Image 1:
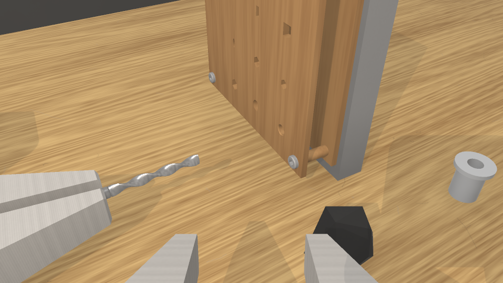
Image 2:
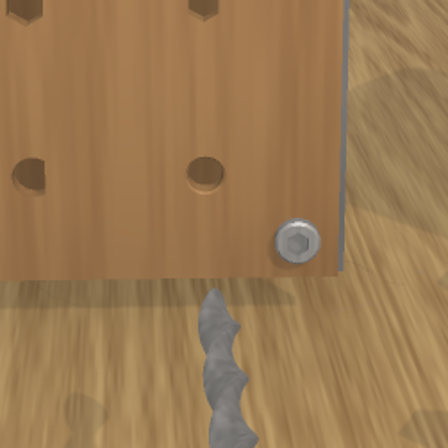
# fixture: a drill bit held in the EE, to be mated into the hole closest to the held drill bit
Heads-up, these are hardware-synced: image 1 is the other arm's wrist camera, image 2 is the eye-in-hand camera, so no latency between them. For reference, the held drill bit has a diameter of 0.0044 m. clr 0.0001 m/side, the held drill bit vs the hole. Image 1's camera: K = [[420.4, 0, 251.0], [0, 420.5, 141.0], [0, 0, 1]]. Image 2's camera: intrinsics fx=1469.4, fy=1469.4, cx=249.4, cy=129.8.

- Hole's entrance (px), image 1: [280, 129]
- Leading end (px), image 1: [198, 158]
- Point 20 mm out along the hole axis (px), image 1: [240, 143]
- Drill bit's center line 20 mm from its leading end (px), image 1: [150, 176]
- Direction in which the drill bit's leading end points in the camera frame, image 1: [0.85, -0.32, 0.41]
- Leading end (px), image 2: [216, 306]
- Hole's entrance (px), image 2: [205, 175]
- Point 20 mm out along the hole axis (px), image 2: [205, 234]
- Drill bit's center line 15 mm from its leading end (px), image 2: [225, 374]
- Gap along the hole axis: 39.6 mm
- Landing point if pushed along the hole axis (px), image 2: [213, 175]
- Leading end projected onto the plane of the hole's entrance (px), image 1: [282, 131]
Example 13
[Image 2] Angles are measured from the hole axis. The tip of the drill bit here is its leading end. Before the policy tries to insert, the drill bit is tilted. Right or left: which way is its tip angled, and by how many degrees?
Left, 3 degrees
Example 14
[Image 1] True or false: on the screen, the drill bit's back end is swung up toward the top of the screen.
False
